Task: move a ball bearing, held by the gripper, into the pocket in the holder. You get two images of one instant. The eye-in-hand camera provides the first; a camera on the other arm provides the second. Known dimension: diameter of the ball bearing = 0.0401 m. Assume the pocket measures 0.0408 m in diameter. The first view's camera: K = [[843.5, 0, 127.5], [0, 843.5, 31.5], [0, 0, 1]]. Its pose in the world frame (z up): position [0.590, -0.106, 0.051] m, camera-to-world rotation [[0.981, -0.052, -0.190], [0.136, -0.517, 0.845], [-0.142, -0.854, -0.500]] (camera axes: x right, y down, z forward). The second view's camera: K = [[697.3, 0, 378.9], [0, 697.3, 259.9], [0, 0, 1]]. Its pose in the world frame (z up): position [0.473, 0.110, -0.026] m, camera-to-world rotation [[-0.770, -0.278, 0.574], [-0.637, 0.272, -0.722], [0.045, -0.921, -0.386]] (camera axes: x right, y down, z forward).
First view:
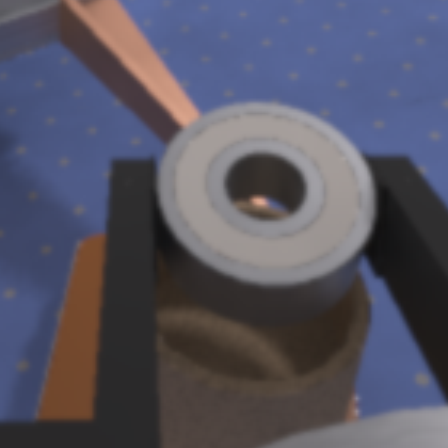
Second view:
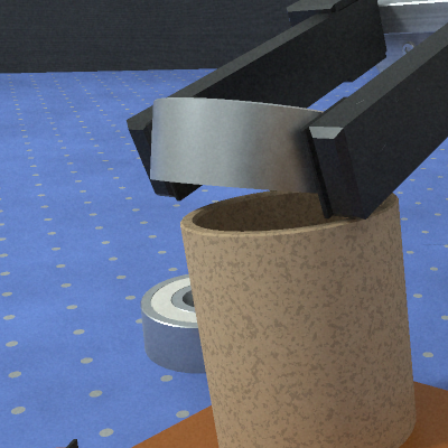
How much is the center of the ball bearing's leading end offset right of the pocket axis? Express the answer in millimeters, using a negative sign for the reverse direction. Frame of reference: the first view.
0.8

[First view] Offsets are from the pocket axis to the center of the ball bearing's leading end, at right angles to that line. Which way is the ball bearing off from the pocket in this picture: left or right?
right

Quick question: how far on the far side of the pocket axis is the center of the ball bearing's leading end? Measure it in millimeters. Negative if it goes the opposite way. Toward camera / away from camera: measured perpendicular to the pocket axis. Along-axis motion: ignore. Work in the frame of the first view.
9.0

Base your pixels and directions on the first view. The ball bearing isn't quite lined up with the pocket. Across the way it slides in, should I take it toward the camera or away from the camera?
toward

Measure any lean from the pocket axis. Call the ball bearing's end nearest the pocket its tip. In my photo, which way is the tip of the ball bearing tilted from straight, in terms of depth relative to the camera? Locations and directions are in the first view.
Away from the camera

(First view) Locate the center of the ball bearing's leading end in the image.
(258, 230)

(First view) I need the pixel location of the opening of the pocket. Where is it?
(245, 285)

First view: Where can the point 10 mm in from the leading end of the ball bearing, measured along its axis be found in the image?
(262, 202)

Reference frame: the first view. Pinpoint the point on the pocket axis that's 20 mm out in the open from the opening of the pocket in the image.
(256, 208)

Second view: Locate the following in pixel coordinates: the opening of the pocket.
(290, 206)

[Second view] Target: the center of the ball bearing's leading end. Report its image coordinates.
(250, 186)

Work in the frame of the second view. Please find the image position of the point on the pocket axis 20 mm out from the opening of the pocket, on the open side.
(278, 113)

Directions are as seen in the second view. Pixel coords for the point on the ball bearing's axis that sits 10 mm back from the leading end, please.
(253, 138)

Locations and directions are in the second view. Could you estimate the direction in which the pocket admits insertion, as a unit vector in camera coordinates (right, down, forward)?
[0.09, 0.95, 0.28]

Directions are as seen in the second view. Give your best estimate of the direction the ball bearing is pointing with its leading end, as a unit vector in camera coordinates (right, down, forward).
[-0.08, 0.99, 0.11]

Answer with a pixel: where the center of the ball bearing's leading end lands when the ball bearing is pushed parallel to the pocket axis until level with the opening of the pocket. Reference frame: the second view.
(254, 215)

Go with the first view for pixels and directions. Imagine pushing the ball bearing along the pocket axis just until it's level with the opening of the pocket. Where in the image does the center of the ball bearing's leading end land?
(254, 252)
